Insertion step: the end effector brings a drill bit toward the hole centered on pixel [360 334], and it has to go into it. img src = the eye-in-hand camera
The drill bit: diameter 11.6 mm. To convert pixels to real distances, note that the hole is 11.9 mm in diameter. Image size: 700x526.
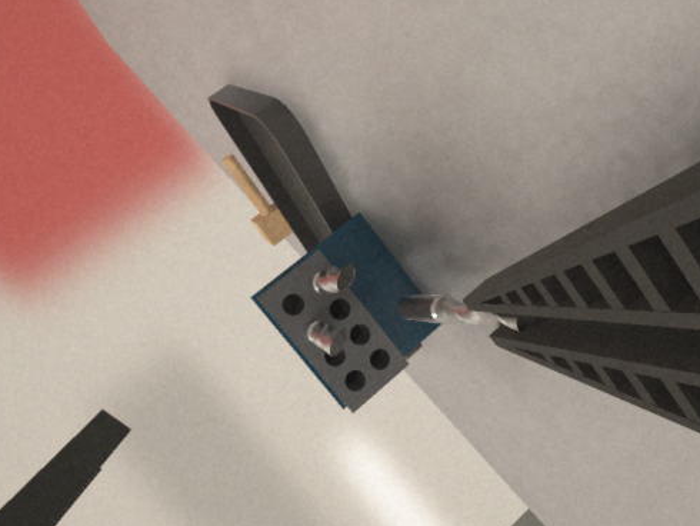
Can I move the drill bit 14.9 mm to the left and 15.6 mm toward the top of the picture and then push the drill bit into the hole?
No. That move goes the wrong way. Move the drill bit 14.9 mm to the left and 15.6 mm toward the bottom of the picture. Then guide it straight in.
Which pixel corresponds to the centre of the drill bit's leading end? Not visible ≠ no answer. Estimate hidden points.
(407,307)
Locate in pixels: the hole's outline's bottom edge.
(360,345)
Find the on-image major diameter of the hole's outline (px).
21 px
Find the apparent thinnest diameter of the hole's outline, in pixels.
21 px
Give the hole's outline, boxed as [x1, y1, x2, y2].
[349, 324, 370, 345]
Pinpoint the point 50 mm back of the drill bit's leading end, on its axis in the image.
(448,309)
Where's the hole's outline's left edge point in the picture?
(349,334)
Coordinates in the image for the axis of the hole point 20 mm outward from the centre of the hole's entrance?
(368,337)
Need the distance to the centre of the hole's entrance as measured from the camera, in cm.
27.6 cm
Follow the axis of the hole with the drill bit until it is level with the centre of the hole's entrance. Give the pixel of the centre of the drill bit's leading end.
(386,306)
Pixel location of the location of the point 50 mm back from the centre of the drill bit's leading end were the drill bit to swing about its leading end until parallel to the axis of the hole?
(446,309)
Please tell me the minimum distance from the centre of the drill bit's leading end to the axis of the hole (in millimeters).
21.6 mm
